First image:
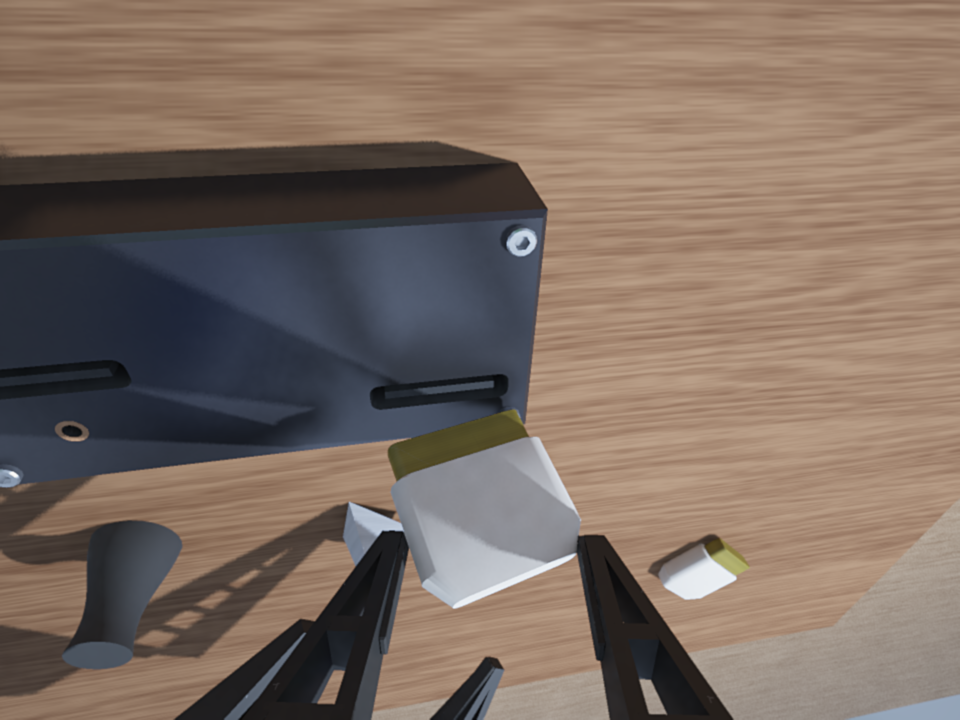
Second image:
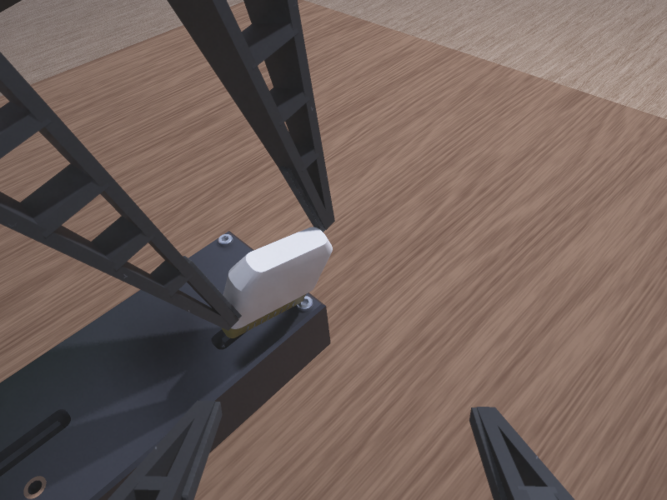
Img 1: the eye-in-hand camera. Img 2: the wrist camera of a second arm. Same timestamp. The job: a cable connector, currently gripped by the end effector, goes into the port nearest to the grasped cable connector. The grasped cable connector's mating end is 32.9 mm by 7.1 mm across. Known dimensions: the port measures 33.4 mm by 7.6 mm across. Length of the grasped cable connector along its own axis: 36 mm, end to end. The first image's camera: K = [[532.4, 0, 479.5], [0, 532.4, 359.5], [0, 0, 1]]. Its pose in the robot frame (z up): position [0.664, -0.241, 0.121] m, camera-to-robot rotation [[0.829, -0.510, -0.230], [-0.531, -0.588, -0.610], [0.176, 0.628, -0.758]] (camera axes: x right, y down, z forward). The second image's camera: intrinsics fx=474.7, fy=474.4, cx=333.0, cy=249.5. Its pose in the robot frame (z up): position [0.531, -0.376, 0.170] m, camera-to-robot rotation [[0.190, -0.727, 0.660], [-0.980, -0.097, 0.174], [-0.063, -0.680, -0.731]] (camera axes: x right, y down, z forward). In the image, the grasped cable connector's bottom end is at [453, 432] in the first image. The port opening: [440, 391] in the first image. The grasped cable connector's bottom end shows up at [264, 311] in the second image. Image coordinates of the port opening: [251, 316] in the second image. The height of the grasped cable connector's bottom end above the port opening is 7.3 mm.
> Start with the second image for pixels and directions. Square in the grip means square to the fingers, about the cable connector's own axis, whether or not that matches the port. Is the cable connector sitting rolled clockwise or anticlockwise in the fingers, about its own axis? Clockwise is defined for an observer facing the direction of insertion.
clockwise
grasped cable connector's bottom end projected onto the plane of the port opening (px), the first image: [449, 410]
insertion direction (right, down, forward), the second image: [0.06, 0.68, 0.73]
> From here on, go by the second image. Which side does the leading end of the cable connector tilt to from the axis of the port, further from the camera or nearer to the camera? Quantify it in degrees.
10 degrees further
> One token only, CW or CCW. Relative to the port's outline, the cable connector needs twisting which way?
CCW
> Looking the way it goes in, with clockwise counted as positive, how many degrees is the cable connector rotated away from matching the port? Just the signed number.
+4
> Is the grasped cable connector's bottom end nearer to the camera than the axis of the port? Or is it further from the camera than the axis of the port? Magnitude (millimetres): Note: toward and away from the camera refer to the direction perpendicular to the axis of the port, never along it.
5 mm nearer
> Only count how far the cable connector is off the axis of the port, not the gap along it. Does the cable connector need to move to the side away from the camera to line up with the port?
Yes
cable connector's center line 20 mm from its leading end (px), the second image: [276, 278]
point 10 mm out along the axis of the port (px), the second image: [246, 300]
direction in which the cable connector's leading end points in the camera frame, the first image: [-0.39, -0.78, 0.49]
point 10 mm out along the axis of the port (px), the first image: [445, 421]
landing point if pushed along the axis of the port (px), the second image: [267, 323]
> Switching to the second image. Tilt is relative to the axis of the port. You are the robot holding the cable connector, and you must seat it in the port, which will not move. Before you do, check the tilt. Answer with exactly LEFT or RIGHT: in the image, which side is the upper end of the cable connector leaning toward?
RIGHT
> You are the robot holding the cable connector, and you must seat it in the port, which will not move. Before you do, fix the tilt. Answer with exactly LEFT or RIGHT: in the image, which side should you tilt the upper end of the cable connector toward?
LEFT
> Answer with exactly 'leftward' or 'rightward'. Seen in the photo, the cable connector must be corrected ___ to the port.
leftward
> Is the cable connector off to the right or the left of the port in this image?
The right
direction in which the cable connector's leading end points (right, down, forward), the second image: [-0.31, 0.62, 0.72]
